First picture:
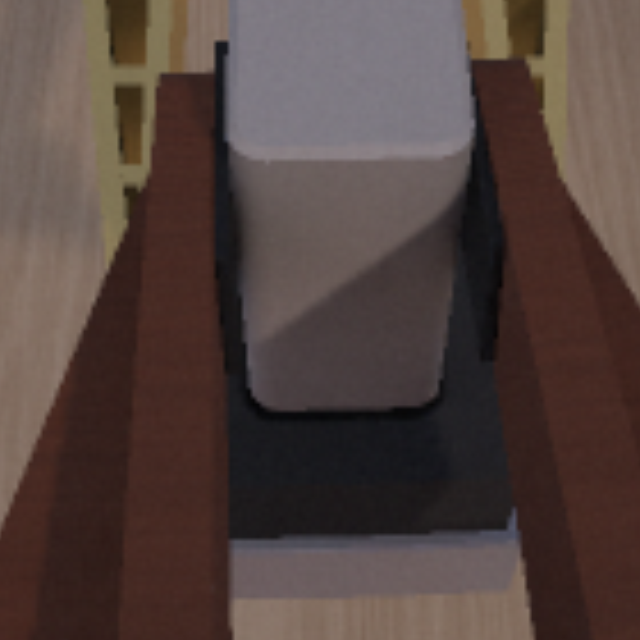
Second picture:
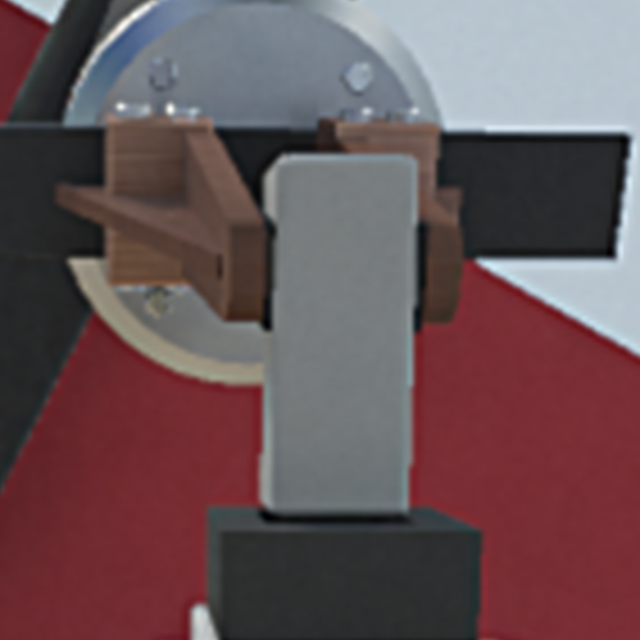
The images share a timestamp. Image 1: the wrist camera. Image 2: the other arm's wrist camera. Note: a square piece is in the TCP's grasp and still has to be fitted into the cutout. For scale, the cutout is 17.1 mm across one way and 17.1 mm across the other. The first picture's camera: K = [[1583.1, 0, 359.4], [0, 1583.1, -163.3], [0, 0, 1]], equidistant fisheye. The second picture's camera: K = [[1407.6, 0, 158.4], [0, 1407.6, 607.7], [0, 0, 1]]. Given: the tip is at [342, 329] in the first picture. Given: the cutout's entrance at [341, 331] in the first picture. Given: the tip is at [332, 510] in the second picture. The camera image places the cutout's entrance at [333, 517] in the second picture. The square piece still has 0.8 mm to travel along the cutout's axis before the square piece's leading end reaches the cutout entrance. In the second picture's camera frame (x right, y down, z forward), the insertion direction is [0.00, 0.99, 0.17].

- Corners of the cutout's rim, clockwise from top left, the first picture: [246, 252], [430, 247], [442, 413], [246, 419]
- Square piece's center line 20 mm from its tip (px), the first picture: [344, 214]
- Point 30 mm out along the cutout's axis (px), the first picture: [344, 149]
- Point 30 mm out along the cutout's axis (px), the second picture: [338, 269]
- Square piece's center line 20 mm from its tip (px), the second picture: [335, 346]
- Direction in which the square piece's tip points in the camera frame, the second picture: [0.00, 0.99, 0.17]
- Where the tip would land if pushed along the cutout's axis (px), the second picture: [332, 517]
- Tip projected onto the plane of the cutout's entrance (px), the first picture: [342, 333]
